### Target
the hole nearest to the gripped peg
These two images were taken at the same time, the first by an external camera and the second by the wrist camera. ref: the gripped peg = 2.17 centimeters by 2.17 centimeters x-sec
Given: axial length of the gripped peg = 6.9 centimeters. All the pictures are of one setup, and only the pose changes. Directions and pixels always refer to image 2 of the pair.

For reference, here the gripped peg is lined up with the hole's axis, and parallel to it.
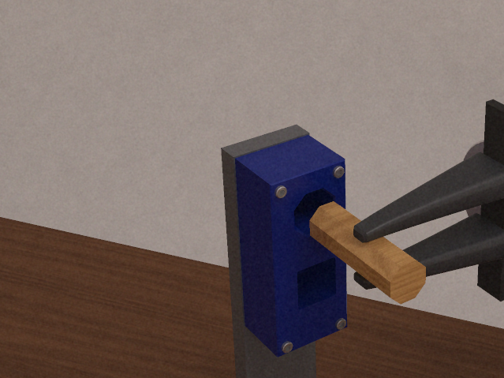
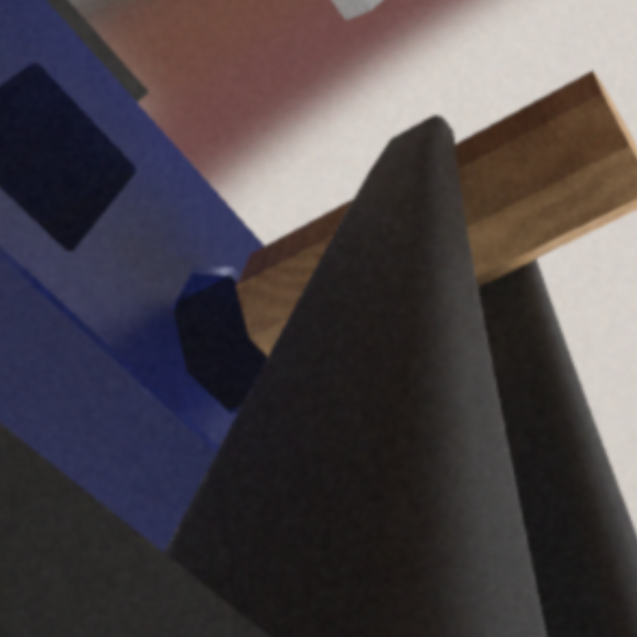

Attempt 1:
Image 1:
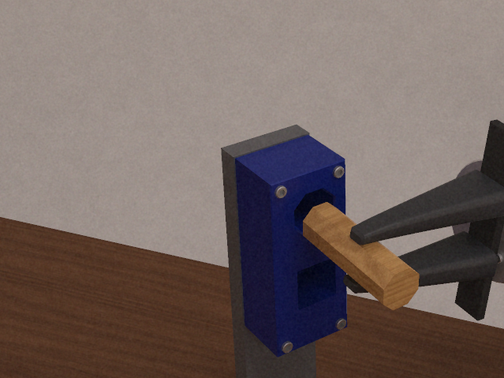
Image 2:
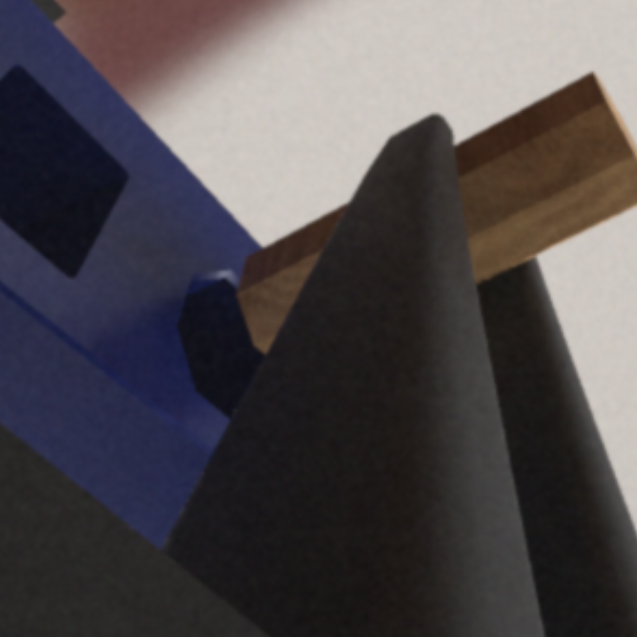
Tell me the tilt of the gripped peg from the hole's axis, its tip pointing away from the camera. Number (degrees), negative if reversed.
+3
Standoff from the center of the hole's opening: 9.3 mm

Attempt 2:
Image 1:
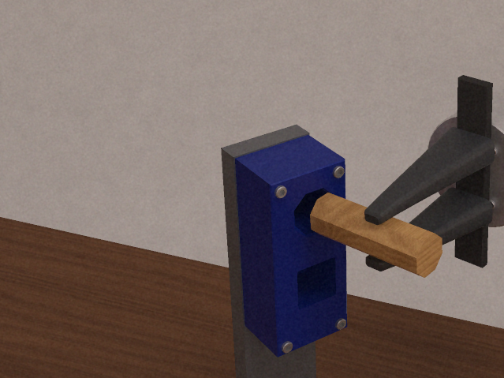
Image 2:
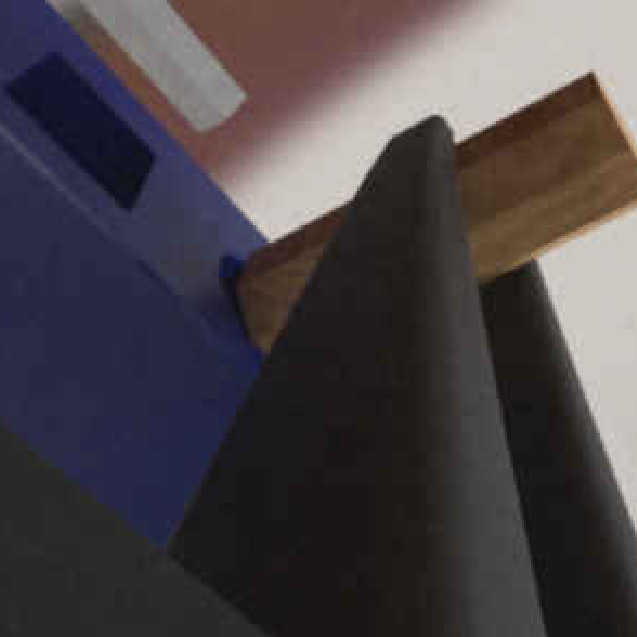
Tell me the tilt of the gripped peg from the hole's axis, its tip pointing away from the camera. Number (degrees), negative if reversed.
+13
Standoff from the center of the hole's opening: 3.0 mm
